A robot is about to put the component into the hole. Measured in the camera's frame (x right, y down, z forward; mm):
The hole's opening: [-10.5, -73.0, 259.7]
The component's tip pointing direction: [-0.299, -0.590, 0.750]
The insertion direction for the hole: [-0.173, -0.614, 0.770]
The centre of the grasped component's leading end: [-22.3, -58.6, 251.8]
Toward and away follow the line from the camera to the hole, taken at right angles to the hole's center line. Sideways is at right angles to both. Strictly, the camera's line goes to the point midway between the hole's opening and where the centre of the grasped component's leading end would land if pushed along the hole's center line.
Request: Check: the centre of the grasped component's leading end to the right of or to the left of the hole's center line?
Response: left

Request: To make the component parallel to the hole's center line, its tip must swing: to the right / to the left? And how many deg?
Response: 7 degrees right

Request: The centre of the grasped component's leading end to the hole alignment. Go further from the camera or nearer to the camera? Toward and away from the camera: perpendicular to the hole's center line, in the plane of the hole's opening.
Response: nearer
